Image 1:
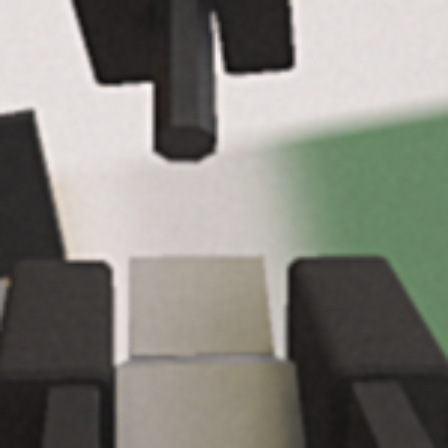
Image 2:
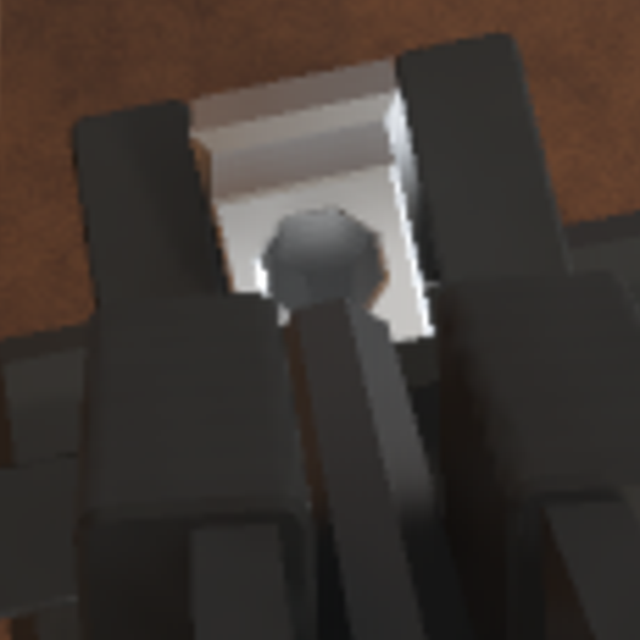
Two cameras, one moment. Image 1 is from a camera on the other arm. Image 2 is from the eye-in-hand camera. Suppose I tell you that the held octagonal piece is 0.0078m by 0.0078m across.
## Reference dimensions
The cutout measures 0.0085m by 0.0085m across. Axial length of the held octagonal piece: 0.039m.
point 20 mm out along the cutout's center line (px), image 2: (333, 385)
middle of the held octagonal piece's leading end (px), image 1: (184, 144)

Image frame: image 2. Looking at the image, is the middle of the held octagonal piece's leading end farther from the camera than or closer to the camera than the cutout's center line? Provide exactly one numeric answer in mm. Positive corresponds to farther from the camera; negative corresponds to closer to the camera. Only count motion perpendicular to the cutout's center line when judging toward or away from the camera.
-2

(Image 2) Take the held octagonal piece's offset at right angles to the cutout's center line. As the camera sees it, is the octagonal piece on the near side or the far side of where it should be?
the near side
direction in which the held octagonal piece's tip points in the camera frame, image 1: [-0.03, 0.77, -0.63]
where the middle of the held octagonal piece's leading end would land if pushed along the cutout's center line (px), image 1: (194, 297)
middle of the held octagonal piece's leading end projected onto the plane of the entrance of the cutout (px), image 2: (321, 243)
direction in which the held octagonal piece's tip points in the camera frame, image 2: [-0.05, -0.24, 0.97]

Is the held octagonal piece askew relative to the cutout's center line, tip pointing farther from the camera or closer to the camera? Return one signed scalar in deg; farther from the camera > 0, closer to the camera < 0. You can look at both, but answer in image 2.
-1
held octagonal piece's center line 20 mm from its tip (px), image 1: (183, 19)
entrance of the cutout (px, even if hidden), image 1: (192, 287)
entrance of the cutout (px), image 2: (322, 270)
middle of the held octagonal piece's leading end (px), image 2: (332, 358)
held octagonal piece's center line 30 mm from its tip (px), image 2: (385, 616)
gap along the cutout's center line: 20 mm
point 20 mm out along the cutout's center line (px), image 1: (182, 137)

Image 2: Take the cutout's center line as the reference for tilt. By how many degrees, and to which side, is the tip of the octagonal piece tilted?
3° to the left

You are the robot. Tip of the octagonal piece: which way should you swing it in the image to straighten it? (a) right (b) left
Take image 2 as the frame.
a
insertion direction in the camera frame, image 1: [0.01, 0.76, -0.66]

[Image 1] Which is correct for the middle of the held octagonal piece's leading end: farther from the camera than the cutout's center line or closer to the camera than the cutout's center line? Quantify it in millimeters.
farther, 2 mm

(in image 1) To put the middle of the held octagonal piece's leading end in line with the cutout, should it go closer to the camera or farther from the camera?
closer
